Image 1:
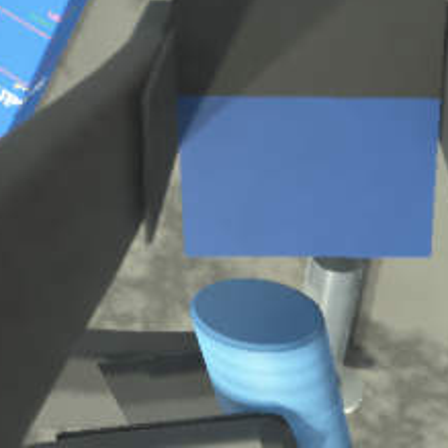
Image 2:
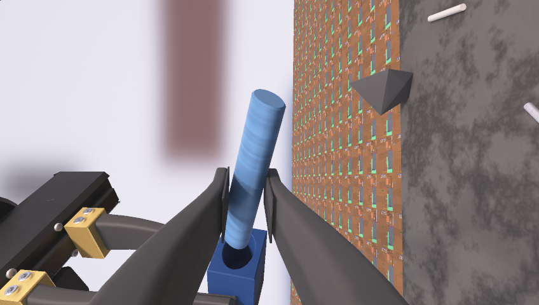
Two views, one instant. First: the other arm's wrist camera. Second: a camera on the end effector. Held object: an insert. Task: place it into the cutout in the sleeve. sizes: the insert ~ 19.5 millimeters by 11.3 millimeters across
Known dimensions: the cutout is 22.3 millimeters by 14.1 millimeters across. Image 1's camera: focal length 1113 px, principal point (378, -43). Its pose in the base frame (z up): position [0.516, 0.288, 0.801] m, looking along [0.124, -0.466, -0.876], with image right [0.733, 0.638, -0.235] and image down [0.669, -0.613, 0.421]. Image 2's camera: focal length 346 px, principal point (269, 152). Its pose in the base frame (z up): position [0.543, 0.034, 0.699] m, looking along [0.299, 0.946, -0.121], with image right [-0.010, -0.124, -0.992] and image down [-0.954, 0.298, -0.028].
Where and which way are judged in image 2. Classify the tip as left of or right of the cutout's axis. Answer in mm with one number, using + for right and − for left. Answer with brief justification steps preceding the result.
Tip at (235, 233), cutout at (239, 248)
Gap along the axis ≈ 17.1 mm
Pushed straight in, it lands at (234, 261)
Its miss has a component of 4.2 px left
Scale that way ≈ 2.25 px/mm
Offset = 4.2 / 2.25 = 1.9 mm
Answer: -1.9
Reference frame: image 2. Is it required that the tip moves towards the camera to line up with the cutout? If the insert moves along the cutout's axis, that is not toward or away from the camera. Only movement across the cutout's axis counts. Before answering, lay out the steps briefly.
Image 2: tip at (235, 233), cutout at (239, 248)
Image 1: tip at (255, 310), cutout at (310, 205)
Let g be the gap along the axis, d the offset away from image 2's camera, and s the offset to the right in image 2
s ≈ -1.9 mm
In image 2 it looks 6.1 mm out along the axis: 0.66 g + 0.75 d + 0.01 s = 6.1
In image 1 it looks -7.3 mm across the axis (right is positive): 0.96 d + 0.27 s = -7.3
Solving: g = 17.3 mm, d = -7.1 mm
Answer: No
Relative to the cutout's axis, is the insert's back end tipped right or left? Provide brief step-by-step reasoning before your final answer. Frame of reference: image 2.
Tip at (235, 233)
50 mm back along its center line: (262, 122)
If it were straight, that would be at (235, 126)
The difference has a component of 27.7 px right
At about 2.94 px/mm, that's 27.7 / 2.94 = 9.4 mm
Its back end leans asin(9.4 / 50) = 11° that way, so its tip points left
Answer: Right
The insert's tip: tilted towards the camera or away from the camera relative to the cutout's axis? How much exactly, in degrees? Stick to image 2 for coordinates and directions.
Towards, 6°
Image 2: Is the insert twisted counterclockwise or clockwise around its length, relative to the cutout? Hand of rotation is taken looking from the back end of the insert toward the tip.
Counterclockwise
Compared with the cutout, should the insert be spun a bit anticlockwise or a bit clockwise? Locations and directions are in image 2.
clockwise
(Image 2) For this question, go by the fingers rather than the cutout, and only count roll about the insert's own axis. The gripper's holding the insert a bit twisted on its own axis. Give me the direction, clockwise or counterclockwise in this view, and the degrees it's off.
Counterclockwise, 11°
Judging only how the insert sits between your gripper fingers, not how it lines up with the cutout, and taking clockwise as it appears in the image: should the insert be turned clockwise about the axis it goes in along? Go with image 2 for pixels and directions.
Yes
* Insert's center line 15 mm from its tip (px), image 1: (274, 380)
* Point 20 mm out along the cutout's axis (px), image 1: (309, 327)
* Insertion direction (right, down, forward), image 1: [0.03, -0.91, -0.41]
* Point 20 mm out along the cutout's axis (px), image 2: (239, 216)
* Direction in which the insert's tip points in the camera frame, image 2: [-0.24, 0.88, 0.42]
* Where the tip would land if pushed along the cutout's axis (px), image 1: (253, 205)
